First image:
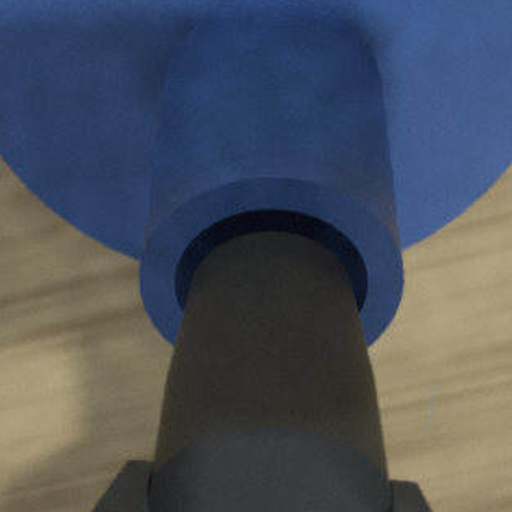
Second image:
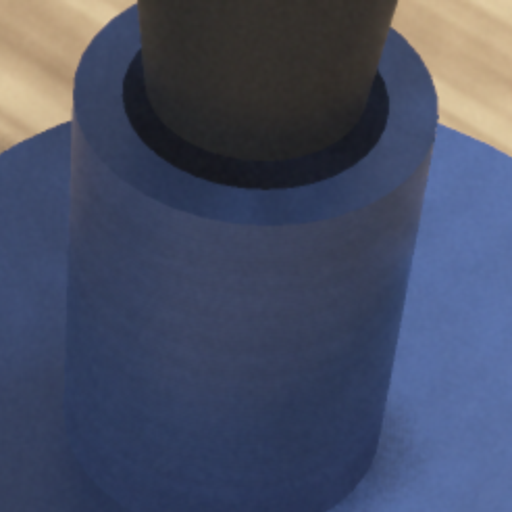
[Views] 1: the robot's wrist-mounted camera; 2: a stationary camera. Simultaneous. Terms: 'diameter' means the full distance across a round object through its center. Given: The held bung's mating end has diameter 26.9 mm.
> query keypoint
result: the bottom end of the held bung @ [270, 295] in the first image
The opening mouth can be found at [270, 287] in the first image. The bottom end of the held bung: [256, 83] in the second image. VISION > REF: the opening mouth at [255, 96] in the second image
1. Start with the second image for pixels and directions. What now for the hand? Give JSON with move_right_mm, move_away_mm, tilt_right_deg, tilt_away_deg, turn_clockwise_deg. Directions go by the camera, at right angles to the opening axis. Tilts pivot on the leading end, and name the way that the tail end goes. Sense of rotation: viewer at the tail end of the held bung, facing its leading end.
{"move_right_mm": 0.1, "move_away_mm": 0.1, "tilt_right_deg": 0, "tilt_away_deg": 0, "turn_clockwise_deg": 0}
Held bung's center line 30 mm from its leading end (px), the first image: [269, 460]
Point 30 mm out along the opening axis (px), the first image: [269, 448]
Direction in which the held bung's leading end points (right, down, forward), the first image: [0.03, -0.72, 0.69]
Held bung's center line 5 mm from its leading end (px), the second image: [260, 44]
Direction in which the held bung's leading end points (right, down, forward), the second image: [-0.03, 0.61, 0.79]
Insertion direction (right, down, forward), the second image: [-0.03, 0.62, 0.79]
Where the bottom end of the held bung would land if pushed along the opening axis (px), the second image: [254, 96]
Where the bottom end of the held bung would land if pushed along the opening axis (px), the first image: [270, 287]
